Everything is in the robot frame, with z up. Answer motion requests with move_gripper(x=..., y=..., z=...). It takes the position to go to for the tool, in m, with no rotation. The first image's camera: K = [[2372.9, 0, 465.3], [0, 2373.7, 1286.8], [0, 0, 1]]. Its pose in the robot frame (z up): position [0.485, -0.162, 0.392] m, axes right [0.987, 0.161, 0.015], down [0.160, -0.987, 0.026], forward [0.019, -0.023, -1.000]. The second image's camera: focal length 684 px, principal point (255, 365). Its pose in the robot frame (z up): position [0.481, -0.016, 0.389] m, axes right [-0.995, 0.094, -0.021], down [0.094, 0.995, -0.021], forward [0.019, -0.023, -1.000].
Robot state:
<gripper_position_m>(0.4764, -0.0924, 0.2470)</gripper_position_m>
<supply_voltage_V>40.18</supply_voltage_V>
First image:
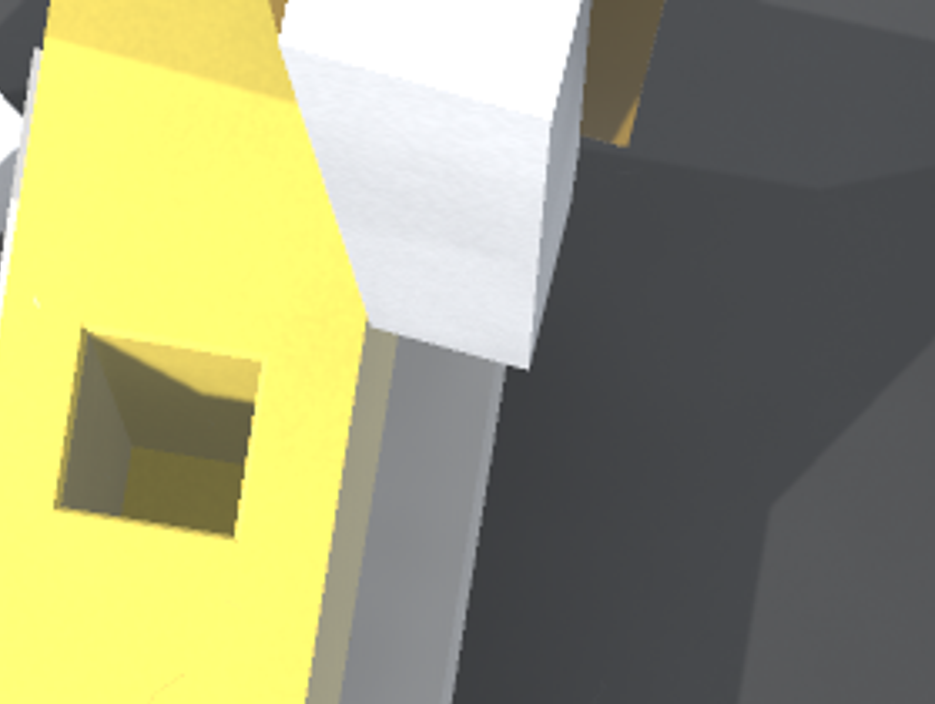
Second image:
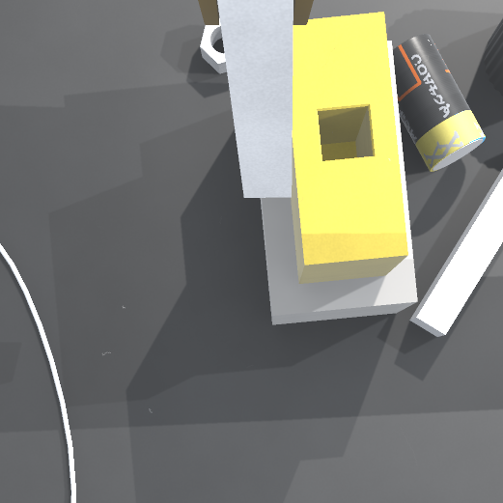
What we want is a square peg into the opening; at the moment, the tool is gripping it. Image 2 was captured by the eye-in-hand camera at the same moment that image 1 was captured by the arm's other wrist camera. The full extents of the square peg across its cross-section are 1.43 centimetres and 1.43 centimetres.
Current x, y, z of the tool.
(0.4764, -0.0924, 0.2470)
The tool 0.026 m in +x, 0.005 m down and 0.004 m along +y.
move_gripper(x=0.5024, y=-0.0884, z=0.2420)
